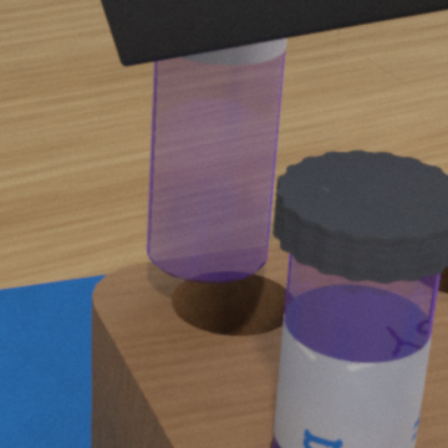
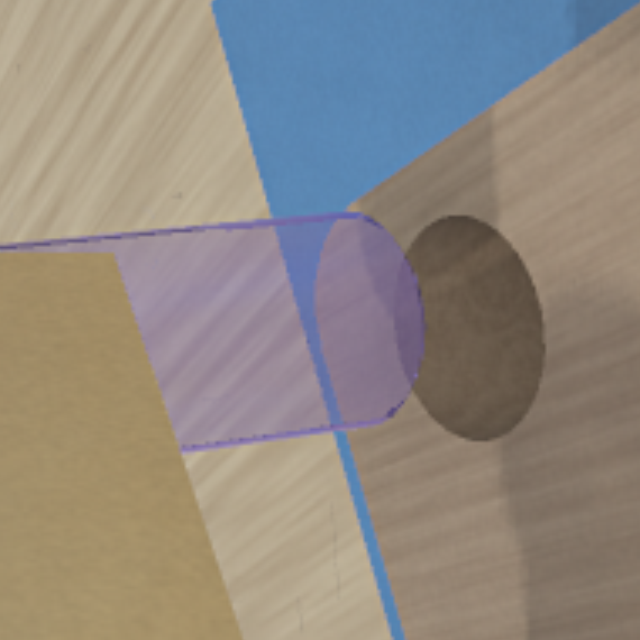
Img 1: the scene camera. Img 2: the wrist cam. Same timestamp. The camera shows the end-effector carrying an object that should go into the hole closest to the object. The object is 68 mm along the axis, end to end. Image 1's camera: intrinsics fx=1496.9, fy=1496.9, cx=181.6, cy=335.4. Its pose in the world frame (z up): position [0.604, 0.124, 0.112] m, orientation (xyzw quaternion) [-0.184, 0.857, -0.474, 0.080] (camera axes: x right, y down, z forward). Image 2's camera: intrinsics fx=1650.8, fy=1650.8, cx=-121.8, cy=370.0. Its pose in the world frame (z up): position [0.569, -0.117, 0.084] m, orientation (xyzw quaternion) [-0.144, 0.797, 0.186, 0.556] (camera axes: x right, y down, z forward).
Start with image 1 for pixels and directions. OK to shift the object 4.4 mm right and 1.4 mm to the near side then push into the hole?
Yes. It's already straight, so go ahead.
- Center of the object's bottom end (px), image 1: [206, 257]
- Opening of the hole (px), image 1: [233, 302]
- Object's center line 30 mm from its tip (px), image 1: [219, 66]
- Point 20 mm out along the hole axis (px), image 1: [241, 183]
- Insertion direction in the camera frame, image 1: [-0.04, 0.84, 0.54]
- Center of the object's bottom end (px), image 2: [362, 318]
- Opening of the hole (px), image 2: [464, 328]
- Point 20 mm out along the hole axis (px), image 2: [254, 361]
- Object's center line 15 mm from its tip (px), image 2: [206, 337]
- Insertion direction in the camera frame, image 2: [0.94, -0.14, 0.31]
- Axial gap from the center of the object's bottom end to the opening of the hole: 6.7 mm
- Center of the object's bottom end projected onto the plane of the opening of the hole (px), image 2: [429, 308]
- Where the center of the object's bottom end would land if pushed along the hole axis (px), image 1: [204, 295]
